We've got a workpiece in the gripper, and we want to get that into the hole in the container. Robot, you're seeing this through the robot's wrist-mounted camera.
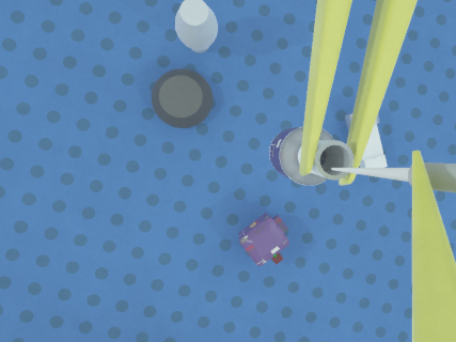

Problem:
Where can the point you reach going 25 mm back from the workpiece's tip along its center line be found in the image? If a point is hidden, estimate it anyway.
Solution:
[369, 171]
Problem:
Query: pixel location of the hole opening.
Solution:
[334, 160]
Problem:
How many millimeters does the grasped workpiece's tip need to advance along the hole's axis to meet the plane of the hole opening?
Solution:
Unclear from nearly end-on: probably 0 to 19 mm. A look from the side would help.
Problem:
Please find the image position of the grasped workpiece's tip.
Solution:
[332, 168]
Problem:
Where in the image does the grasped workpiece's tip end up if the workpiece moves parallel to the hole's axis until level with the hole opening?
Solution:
[330, 168]
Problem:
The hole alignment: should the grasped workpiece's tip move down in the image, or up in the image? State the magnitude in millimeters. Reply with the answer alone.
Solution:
3.5 mm up
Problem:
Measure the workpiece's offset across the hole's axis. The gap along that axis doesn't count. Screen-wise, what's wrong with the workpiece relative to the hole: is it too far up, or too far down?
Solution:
It's too far down on the screen.
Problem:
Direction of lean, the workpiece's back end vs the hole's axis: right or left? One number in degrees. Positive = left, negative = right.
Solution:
-22
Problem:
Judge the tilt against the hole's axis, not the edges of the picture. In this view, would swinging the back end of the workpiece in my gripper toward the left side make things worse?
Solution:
No
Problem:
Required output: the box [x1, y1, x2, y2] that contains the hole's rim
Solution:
[320, 145, 349, 175]
